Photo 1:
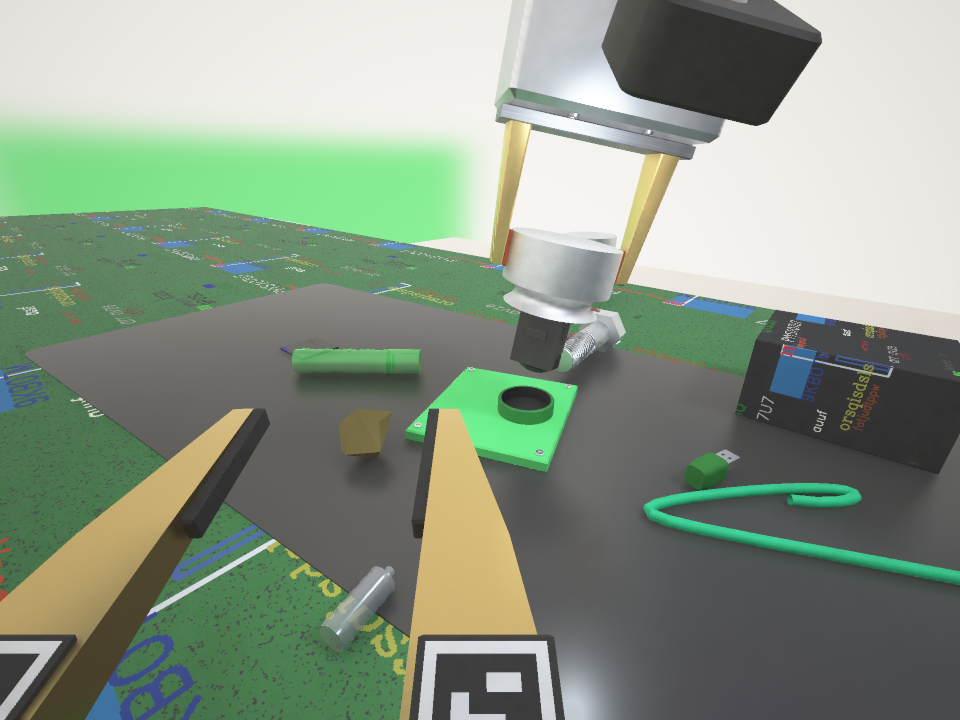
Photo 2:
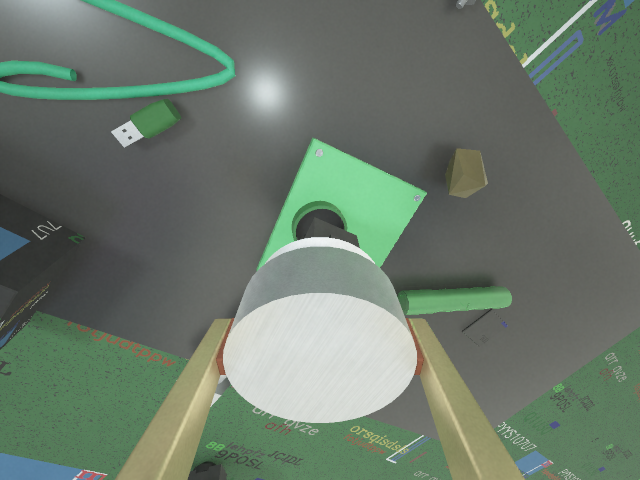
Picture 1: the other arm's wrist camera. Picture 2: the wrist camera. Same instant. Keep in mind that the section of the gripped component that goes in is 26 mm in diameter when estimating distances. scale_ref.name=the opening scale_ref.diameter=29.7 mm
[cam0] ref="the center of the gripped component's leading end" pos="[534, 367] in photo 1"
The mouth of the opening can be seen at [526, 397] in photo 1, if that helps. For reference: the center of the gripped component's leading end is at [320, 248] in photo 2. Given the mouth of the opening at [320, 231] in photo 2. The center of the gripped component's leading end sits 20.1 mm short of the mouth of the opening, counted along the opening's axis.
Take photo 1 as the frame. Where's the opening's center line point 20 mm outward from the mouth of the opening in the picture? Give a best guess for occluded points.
[528, 367]
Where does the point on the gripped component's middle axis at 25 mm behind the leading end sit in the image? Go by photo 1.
[544, 326]
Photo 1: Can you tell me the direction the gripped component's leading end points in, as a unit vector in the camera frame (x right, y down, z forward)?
[-0.18, 0.91, 0.38]
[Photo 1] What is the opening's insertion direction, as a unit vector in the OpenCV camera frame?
[-0.02, 0.92, 0.40]
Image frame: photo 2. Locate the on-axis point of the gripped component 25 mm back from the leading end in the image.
[320, 275]
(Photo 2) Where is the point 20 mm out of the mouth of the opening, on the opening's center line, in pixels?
[326, 248]
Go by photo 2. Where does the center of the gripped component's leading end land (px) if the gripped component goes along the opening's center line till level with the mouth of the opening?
[314, 231]
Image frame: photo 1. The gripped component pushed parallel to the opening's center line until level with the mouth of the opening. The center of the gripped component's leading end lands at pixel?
[532, 398]
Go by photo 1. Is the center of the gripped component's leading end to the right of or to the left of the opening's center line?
Right
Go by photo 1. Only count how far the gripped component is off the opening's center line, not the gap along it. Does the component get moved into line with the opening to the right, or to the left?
left
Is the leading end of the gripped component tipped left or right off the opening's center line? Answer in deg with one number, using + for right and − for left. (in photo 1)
-9
